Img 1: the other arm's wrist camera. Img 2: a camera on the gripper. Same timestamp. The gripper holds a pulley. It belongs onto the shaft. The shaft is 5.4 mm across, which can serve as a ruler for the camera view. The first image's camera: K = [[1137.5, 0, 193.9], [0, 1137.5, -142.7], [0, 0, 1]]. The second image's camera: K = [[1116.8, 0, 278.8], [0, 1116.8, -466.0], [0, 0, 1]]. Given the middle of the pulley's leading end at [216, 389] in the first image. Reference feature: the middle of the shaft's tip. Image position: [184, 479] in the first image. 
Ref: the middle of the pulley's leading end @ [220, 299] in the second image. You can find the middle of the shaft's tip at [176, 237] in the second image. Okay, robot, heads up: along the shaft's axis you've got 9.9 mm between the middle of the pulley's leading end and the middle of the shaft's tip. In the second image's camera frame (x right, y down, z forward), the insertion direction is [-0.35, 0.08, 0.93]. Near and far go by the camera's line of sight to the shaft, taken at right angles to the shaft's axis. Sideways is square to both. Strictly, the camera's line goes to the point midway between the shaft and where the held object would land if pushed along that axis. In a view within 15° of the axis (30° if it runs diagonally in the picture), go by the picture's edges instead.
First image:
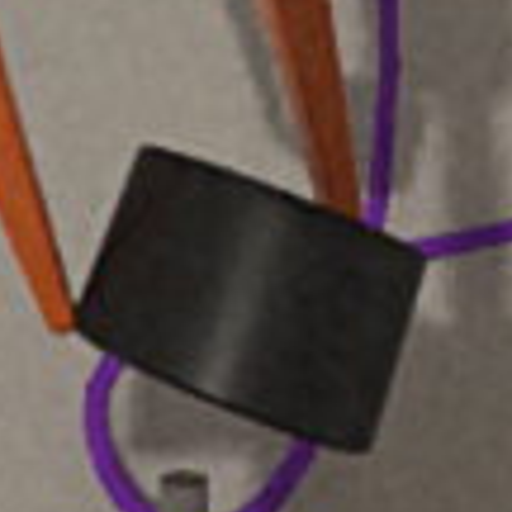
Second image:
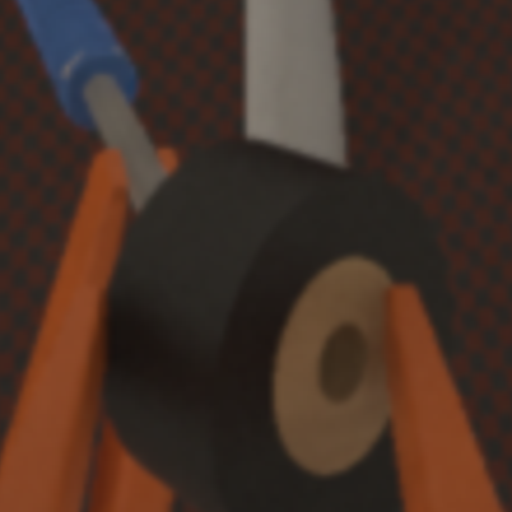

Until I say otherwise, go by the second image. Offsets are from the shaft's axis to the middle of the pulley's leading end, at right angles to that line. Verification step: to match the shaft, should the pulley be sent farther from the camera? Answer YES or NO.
NO
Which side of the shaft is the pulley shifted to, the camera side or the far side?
The far side, 3.6 mm.
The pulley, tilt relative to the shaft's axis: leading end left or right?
left
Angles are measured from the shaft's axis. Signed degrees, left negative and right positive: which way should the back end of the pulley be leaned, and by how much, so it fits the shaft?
-21.5°
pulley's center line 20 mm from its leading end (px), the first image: [278, 207]
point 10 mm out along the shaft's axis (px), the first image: [187, 381]
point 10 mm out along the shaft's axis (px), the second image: [198, 281]
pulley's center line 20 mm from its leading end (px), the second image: [339, 360]
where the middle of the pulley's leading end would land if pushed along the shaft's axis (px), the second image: [197, 255]
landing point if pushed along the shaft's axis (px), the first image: [213, 488]
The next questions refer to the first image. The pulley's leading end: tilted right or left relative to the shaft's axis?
left
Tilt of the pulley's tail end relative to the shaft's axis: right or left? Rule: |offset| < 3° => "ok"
right
